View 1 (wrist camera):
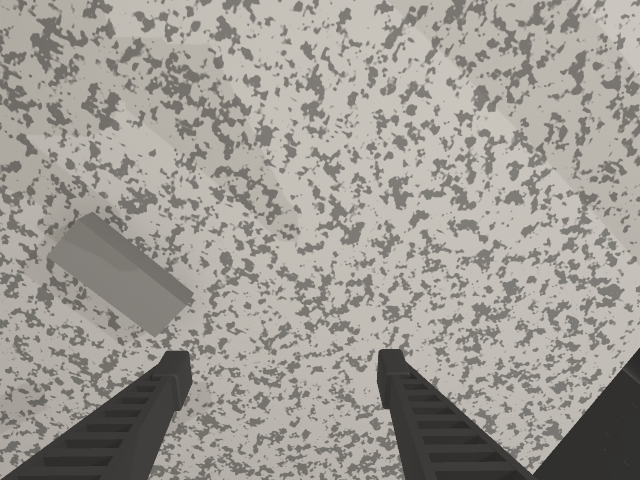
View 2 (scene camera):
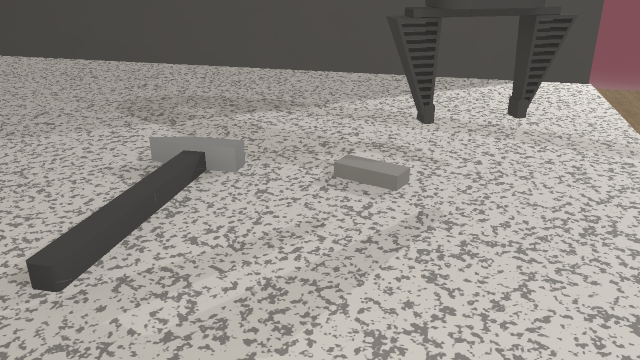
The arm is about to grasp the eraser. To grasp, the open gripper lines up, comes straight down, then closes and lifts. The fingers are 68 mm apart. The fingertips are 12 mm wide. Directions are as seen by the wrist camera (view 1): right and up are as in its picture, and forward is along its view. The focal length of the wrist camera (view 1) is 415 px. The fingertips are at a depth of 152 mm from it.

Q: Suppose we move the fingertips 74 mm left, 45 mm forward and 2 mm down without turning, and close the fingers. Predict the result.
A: It slips out as the fingers close.

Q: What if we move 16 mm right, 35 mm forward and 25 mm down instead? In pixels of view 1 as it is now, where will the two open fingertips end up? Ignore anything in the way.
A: [250, 399] and [401, 398]
